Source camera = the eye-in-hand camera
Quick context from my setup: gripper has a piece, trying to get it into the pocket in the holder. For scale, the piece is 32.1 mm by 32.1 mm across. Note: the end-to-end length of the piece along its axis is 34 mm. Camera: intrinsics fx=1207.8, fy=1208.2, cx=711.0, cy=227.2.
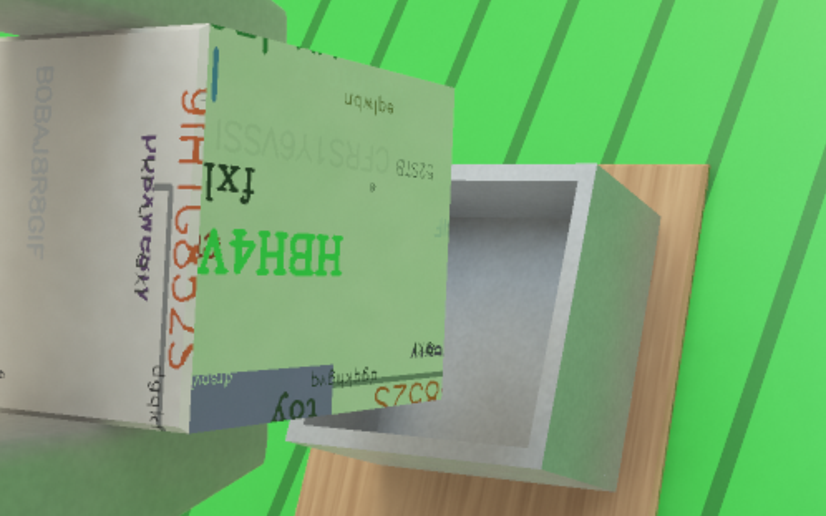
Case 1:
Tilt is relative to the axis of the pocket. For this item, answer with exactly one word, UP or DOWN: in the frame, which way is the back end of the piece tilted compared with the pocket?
DOWN
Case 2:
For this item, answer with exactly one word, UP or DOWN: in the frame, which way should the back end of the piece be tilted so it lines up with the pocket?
UP
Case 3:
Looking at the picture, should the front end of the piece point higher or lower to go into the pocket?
lower
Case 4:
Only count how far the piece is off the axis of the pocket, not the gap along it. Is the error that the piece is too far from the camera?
No
